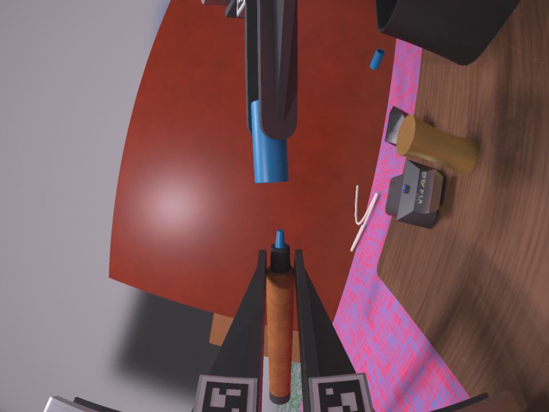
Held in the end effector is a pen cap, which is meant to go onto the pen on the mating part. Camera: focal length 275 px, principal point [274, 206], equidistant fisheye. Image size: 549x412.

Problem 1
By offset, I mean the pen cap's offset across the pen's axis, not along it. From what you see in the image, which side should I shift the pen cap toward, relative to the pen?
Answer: The right
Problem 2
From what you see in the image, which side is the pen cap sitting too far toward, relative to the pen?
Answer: The left
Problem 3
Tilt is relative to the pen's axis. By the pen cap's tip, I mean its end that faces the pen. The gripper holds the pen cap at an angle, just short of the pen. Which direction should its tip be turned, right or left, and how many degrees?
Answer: Left, 3 degrees
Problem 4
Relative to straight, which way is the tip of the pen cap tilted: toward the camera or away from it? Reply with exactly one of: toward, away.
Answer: toward
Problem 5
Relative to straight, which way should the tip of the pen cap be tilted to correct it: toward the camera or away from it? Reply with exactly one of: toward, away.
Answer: away
